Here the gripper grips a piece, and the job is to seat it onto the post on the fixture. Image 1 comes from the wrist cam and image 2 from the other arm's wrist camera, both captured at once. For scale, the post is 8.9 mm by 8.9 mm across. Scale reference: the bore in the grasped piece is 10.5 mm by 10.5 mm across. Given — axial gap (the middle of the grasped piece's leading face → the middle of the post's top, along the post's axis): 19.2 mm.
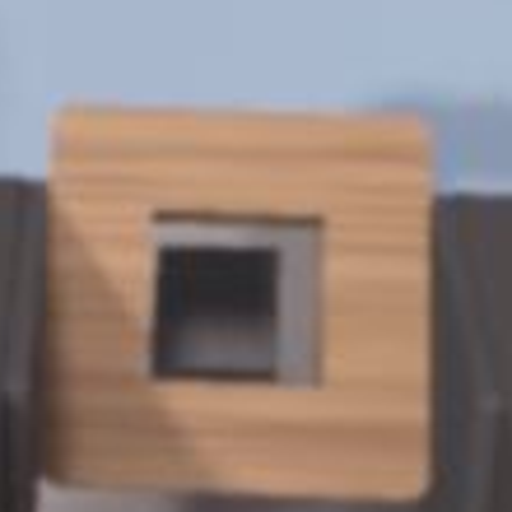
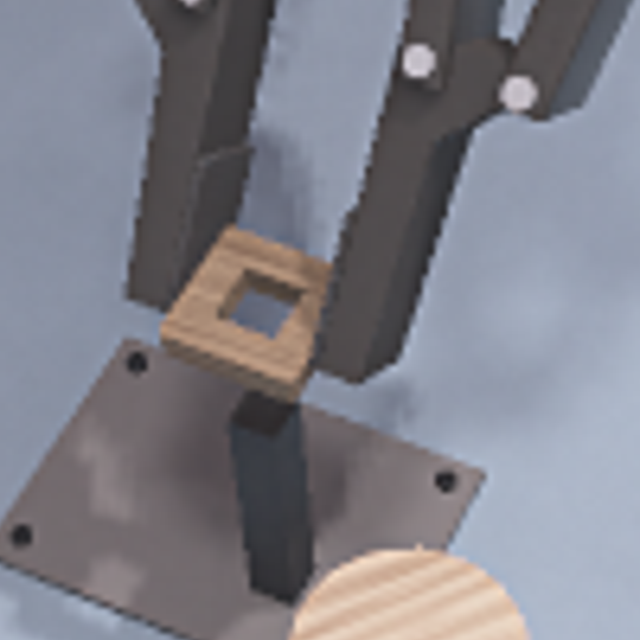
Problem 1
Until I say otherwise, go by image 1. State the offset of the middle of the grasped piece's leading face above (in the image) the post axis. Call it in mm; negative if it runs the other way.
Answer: -2.7

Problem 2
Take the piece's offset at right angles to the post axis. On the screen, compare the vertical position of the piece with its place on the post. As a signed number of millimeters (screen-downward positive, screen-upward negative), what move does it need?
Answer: -2.7 mm

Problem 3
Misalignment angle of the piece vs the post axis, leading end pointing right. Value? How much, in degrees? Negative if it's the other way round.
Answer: 0
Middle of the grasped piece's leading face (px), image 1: [231, 308]
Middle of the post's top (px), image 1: [218, 306]
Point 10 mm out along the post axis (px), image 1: [224, 286]
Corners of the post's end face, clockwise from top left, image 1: [157, 243], [280, 246], [279, 370], [155, 366]
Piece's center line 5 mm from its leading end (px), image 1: [236, 297]
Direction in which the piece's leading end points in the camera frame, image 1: [0.03, 0.22, 0.97]
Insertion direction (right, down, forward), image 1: [0.03, 0.22, 0.97]
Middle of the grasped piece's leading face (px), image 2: [262, 324]
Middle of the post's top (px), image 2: [263, 410]
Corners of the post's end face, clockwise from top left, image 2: [251, 381], [300, 399], [275, 440], [226, 421]
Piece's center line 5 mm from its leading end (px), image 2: [259, 304]
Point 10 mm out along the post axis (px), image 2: [259, 373]
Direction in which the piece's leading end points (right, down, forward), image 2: [0.03, 0.55, 0.84]
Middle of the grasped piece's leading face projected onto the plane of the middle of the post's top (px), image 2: [270, 398]
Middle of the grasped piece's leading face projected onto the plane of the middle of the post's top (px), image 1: [219, 343]

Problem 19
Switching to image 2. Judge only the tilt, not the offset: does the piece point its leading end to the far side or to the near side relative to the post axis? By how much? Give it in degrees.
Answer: 0°

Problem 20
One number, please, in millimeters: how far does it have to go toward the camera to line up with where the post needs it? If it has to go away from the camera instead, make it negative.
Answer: +2.3 mm

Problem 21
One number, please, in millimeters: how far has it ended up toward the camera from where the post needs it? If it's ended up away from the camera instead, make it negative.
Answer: -2.3 mm
